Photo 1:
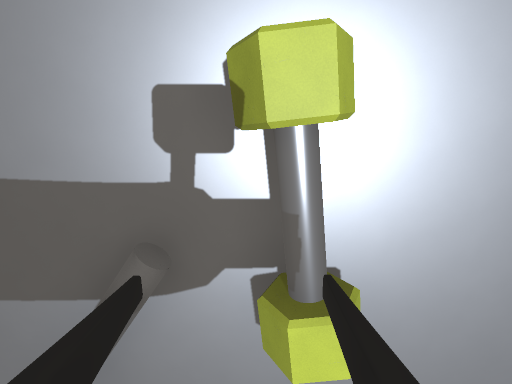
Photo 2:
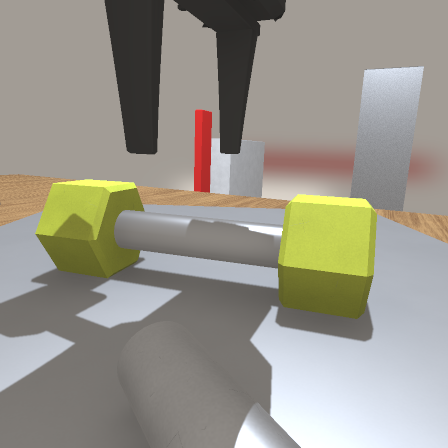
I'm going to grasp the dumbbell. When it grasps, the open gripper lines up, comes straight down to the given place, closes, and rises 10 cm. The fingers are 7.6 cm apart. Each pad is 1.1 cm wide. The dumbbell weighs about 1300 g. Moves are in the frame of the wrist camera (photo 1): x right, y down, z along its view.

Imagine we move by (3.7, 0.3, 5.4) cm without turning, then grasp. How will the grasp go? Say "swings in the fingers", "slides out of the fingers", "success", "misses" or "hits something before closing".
swings in the fingers

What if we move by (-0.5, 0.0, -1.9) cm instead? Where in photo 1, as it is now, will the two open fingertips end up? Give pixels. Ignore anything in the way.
(106, 304) and (322, 303)

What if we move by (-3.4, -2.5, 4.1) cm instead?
(110, 217) and (245, 216)
